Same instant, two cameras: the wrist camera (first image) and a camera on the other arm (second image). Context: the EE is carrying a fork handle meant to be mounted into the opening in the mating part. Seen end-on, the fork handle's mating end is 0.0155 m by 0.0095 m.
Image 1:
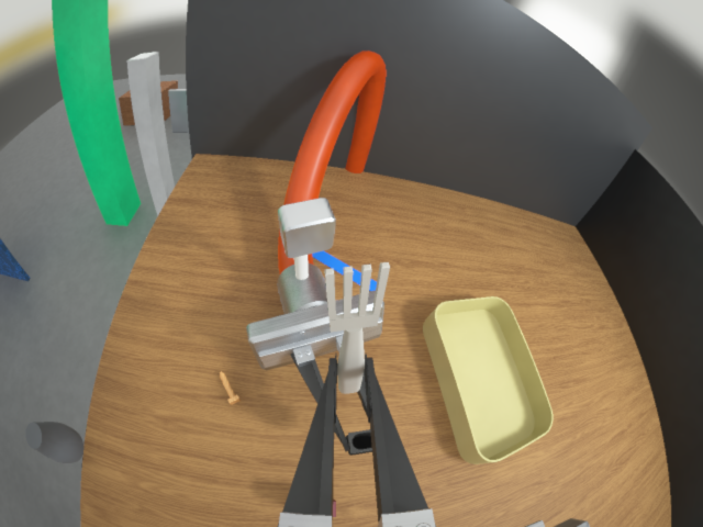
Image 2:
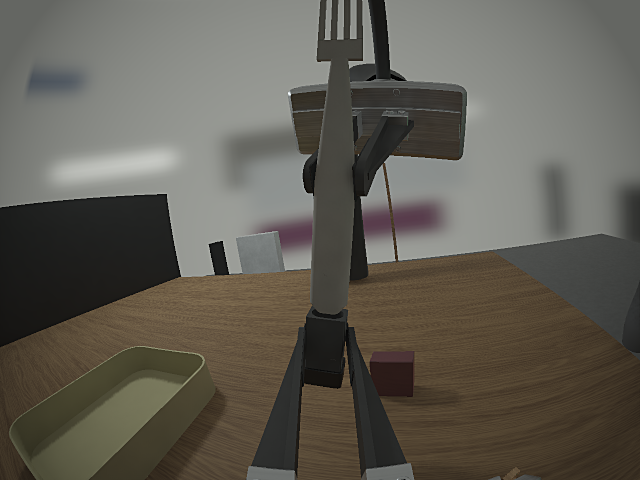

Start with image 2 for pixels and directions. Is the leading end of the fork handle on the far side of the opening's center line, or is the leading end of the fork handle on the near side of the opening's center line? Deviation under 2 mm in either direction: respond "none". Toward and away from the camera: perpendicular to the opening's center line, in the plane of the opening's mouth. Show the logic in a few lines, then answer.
Leading end at (328, 310), opening at (327, 313)
Gap along the axis ≈ 20.4 mm
Pushed straight in, it lands at (325, 351)
Its miss has a component of 37.6 px to the near side
Scale that way ≈ 0.96 px/mm
Offset = 37.6 / 0.96 = 39.2 mm
Answer: near side
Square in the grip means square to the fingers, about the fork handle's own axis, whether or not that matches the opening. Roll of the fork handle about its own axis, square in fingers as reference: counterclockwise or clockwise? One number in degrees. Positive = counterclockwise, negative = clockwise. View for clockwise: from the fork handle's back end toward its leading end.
+8
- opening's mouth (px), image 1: (364, 440)
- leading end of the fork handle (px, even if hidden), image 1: (349, 388)
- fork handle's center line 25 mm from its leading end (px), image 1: (350, 379)
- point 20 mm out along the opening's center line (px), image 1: (366, 439)
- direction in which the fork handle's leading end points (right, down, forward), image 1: [-0.02, 0.62, 0.78]
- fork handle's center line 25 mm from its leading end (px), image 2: (331, 252)
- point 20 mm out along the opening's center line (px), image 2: (329, 280)
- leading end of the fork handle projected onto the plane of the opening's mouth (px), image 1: (348, 394)
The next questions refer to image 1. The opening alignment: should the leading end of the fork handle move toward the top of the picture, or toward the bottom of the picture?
down
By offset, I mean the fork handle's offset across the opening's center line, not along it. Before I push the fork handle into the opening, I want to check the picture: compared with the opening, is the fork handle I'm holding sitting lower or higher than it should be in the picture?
higher
